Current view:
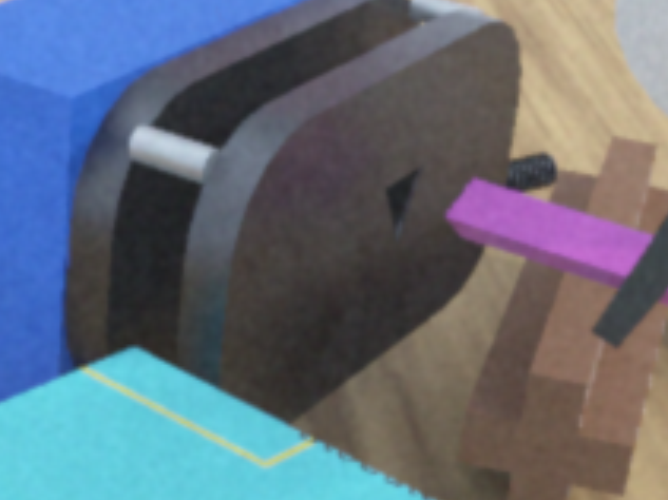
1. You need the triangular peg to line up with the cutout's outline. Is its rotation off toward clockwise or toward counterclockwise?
It's off toward counterclockwise.
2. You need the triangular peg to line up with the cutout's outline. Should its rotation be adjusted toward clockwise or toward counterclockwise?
It should be adjusted toward clockwise.
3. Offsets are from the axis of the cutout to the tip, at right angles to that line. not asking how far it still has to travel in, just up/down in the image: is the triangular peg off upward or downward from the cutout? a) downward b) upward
b
